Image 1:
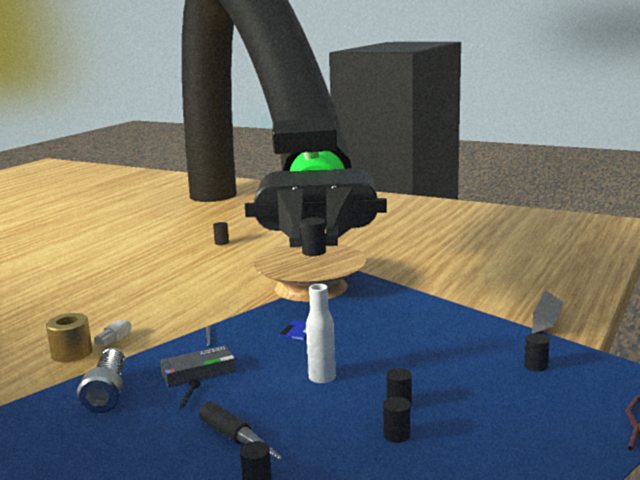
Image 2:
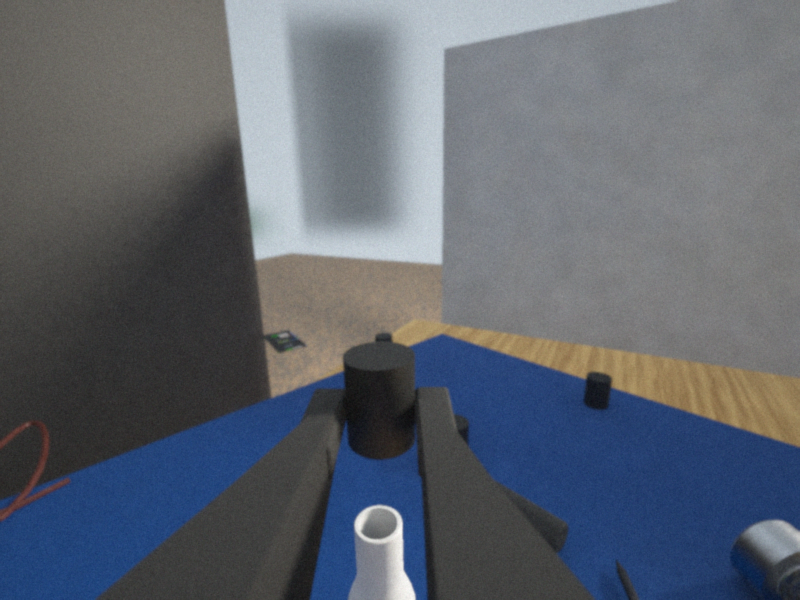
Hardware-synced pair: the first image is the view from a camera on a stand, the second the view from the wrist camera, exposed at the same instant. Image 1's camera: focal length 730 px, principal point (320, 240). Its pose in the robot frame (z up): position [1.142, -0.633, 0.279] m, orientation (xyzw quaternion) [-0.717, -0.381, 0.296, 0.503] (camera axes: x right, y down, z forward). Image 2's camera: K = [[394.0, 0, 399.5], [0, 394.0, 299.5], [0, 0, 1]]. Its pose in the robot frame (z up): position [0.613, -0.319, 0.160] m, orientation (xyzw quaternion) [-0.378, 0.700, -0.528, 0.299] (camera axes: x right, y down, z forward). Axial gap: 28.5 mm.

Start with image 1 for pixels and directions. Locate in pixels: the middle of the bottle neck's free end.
(318, 287)
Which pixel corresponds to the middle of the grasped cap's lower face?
(314, 252)
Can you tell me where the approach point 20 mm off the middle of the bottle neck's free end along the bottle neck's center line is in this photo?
(317, 262)
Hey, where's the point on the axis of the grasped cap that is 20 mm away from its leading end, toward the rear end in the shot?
(313, 227)
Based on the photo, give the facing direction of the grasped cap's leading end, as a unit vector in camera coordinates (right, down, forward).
[0.04, 0.95, 0.32]
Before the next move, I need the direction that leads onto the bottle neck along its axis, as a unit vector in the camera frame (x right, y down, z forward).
[0.04, 0.95, 0.32]
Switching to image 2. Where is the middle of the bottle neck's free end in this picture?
(378, 523)
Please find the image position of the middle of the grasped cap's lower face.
(381, 438)
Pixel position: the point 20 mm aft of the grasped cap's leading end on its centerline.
(379, 371)
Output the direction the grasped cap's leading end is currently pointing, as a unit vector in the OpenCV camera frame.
[0.02, 0.96, 0.26]
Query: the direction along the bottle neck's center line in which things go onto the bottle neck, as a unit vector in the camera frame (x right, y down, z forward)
[0.02, 0.96, 0.26]
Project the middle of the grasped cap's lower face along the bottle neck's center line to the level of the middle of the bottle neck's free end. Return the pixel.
(385, 523)
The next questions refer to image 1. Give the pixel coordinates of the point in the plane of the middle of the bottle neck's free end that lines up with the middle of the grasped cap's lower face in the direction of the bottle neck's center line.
(315, 287)
